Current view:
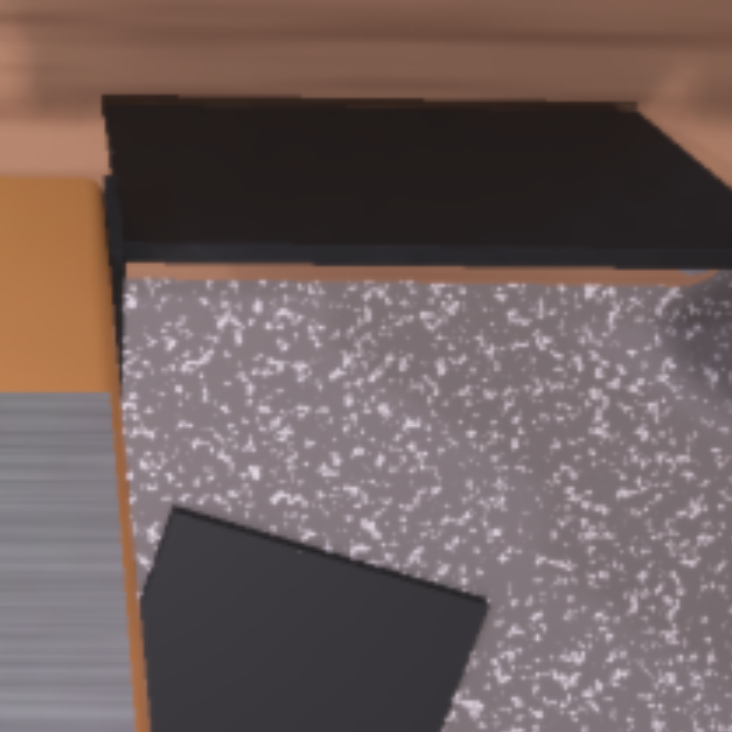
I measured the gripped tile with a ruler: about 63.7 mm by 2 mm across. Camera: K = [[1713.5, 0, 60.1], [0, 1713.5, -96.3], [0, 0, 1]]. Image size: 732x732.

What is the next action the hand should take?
It's lined up and straight, so push it straight in.
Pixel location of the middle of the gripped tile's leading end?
(371, 115)
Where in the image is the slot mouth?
(368, 110)
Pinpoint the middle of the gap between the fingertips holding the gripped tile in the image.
(439, 243)
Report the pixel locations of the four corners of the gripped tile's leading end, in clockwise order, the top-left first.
(110, 104), (632, 110), (630, 127), (110, 120)
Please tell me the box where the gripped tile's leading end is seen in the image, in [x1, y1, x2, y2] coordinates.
[110, 104, 632, 127]
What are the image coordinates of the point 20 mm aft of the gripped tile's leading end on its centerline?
(405, 168)
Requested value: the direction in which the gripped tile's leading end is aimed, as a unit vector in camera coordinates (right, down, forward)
[0.00, -0.16, 0.99]
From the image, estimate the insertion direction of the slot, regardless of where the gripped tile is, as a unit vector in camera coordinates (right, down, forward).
[0.00, -0.16, 0.99]
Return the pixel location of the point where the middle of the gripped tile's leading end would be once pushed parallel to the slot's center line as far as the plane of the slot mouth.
(367, 110)
